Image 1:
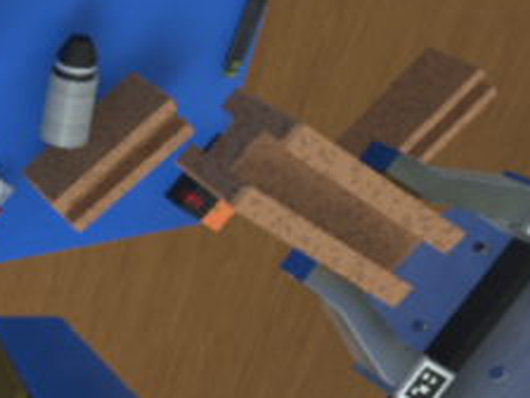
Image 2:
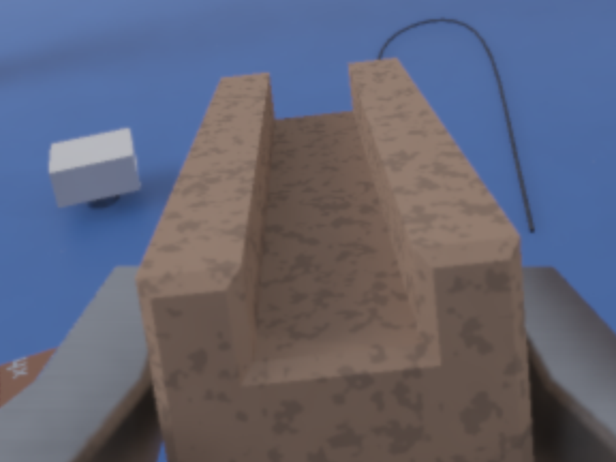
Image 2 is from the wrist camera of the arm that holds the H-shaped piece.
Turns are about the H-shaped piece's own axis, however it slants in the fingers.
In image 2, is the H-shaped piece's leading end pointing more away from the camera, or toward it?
Away
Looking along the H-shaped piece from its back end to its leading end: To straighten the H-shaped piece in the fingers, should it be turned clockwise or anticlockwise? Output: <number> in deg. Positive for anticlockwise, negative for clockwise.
-6.6
